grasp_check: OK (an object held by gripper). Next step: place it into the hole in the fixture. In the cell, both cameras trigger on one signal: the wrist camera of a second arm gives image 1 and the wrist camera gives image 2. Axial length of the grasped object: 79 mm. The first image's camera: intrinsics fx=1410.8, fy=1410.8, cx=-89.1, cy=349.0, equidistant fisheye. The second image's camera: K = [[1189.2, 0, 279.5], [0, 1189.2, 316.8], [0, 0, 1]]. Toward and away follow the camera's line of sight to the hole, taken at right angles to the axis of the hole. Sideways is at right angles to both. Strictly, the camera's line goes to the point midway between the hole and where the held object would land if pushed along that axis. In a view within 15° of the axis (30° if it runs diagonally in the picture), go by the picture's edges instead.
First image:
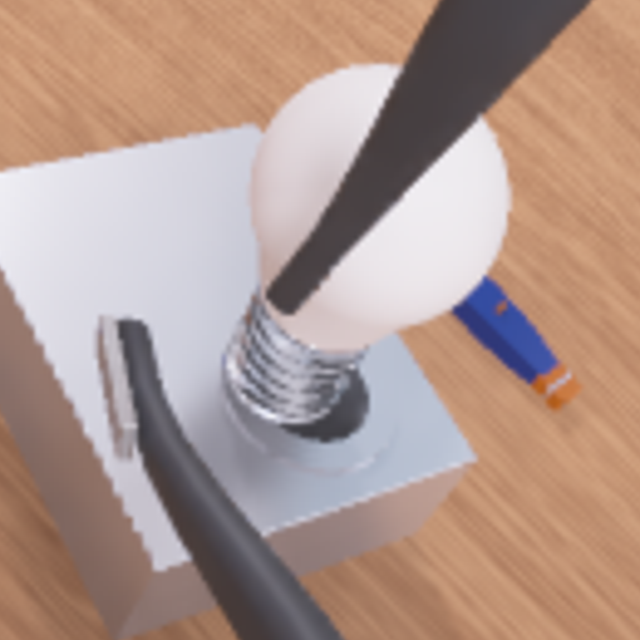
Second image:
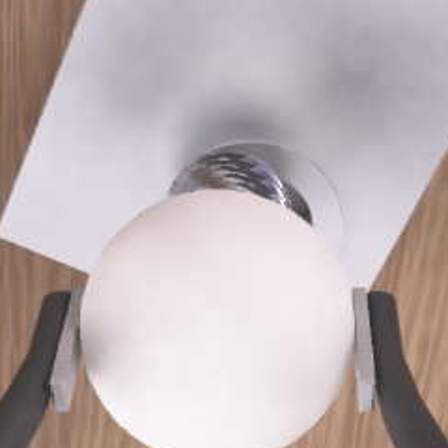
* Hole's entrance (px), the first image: [311, 388]
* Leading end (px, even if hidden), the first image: [279, 375]
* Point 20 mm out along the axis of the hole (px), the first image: [346, 331]
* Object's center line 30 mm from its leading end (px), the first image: [330, 285]
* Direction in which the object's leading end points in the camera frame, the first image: [-0.13, 0.59, 0.80]
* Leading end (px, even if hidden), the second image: [230, 205]
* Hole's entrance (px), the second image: [252, 229]
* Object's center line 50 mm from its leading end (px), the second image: [219, 312]
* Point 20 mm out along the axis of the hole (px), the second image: [250, 268]
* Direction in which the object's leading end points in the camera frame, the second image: [0.00, -0.46, 0.89]
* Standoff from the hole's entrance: 2.2 mm
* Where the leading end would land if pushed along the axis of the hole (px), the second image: [230, 202]
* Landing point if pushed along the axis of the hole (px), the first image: [276, 381]
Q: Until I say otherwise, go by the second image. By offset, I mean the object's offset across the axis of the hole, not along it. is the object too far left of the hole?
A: yes
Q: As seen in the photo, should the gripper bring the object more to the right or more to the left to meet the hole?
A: It should bring it more to the right.
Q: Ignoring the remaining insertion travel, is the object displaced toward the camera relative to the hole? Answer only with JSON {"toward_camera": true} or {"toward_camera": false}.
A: {"toward_camera": true}
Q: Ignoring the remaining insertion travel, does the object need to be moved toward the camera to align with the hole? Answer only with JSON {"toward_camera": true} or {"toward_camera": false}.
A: {"toward_camera": false}
